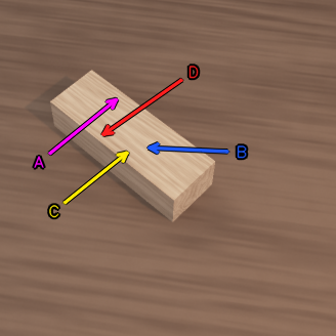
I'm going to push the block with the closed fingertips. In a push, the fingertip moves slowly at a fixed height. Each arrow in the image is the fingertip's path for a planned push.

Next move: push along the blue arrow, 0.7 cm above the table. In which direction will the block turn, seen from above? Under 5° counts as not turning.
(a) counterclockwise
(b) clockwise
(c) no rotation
b
